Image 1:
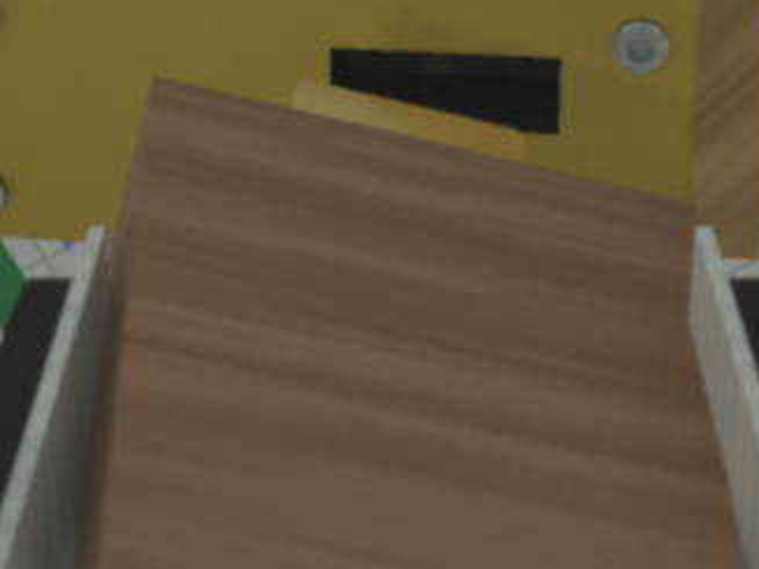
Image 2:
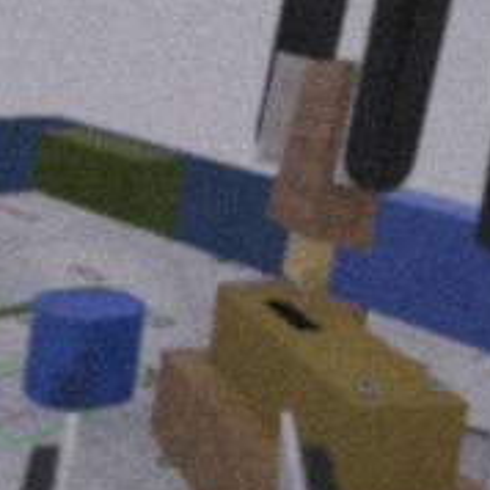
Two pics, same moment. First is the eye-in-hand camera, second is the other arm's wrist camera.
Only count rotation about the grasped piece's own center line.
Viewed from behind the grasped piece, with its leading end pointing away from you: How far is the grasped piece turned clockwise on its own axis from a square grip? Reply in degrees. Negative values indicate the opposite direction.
15
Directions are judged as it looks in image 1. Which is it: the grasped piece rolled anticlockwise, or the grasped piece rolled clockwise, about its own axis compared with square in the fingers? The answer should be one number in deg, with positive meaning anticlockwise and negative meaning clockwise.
-15
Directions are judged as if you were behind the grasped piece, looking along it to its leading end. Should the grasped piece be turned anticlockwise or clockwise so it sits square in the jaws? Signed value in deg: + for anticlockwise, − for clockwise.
15
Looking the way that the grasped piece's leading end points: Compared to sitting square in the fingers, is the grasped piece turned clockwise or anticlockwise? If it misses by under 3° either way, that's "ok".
Clockwise
